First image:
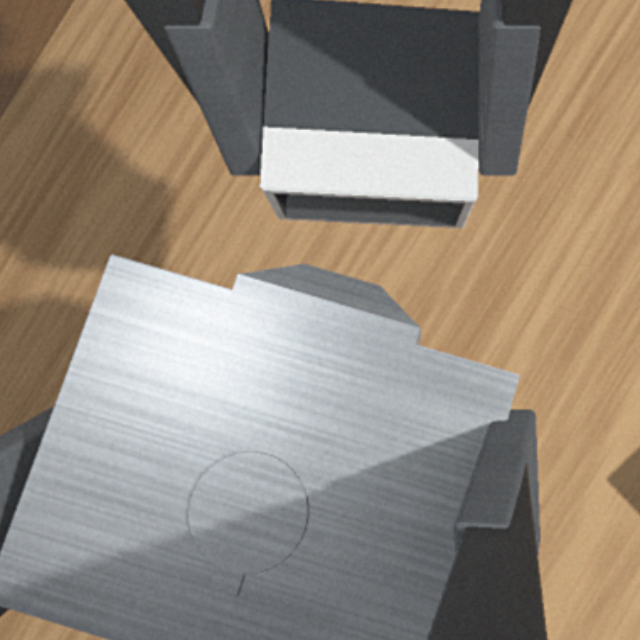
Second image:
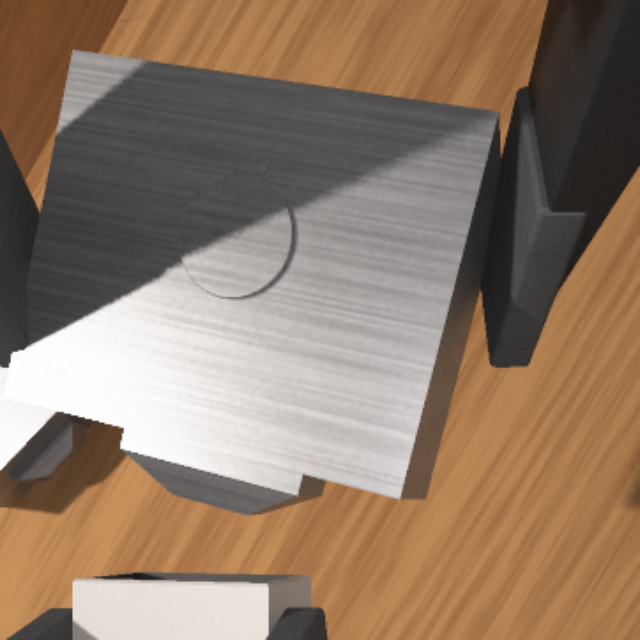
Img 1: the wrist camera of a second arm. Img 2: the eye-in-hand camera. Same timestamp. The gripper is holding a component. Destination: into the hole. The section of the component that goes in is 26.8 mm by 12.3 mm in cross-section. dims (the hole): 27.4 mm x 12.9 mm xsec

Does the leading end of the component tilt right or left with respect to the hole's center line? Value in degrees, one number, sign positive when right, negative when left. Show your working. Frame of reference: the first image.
Leading end at [344, 278]
50 mm back along its center line: [237, 611]
If it were straight, that would be at [330, 623]
The difference has a component of 93.2 px left
At about 7.19 px/mm, that's 93.2 / 7.19 = 13.0 mm
Its rear end leans asin(13.0 / 50) = 15° that way, so its leading end points right
So: 15

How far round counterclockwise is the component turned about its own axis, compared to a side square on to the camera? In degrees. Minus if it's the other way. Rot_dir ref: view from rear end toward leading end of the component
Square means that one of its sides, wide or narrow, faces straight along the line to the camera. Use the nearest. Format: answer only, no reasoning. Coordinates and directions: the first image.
11

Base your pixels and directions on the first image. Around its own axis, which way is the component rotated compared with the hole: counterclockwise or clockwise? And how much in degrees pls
counterclockwise, 5 degrees

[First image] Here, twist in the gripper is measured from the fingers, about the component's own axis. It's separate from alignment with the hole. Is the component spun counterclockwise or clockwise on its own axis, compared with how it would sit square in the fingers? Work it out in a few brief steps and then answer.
Across its leading end, its midline runs from [307, 267] to [381, 289]
Square in the fingers, that would run from [310, 270] to [379, 286]
So it's rolled about 15° clockwise
So: clockwise

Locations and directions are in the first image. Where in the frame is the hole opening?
[370, 211]

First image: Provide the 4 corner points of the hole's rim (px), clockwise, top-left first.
[273, 193], [465, 203], [455, 226], [285, 218]

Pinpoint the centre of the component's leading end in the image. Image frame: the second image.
[216, 504]

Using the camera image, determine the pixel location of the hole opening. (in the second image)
[195, 576]

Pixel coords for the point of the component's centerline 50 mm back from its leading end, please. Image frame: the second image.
[297, 156]

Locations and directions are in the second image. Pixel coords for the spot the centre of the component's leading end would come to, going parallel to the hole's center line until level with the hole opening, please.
[217, 577]

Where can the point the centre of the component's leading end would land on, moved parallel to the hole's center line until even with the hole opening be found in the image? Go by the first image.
[347, 209]
